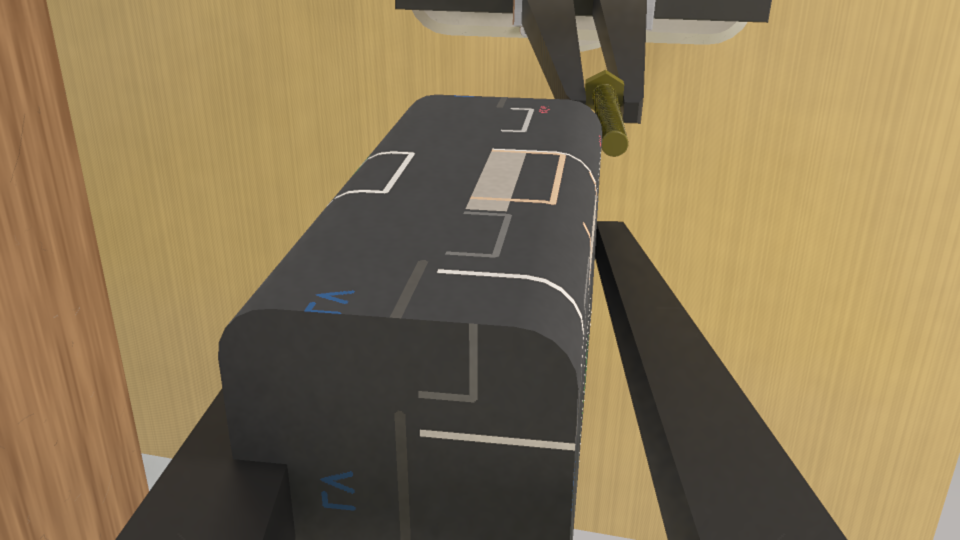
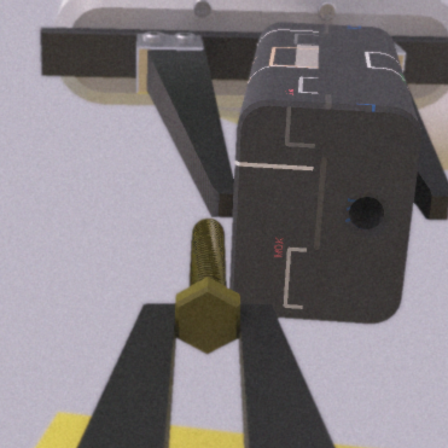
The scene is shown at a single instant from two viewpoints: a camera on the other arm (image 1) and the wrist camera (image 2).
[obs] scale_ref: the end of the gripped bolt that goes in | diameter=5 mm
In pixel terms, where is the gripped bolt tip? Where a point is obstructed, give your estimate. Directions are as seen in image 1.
(614, 144)

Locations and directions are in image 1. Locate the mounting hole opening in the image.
(454, 208)

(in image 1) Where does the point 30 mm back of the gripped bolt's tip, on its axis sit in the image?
(604, 94)

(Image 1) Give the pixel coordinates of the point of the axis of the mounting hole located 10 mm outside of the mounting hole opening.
(465, 186)

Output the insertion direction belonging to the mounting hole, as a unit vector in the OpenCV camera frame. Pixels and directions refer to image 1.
[-0.15, 0.42, -0.89]

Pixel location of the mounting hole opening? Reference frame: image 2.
(366, 215)

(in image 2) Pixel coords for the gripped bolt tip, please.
(208, 233)

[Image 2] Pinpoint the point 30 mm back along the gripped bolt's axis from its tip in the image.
(207, 312)

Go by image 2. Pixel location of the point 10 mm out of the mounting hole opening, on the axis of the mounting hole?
(369, 237)

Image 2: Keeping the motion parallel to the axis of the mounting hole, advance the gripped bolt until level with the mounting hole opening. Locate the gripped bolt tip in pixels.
(221, 182)

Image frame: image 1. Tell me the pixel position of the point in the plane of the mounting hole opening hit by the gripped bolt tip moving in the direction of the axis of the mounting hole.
(612, 191)

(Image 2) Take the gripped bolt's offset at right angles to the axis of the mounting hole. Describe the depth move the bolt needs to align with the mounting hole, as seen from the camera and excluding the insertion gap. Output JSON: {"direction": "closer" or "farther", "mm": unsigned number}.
{"direction": "farther", "mm": 4.4}

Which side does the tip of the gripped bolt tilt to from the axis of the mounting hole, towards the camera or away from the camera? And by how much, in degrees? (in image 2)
Away, 2°

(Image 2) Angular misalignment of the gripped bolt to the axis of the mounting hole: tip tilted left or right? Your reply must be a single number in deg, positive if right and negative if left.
-5

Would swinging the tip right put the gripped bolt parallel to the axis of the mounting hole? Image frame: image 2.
Yes
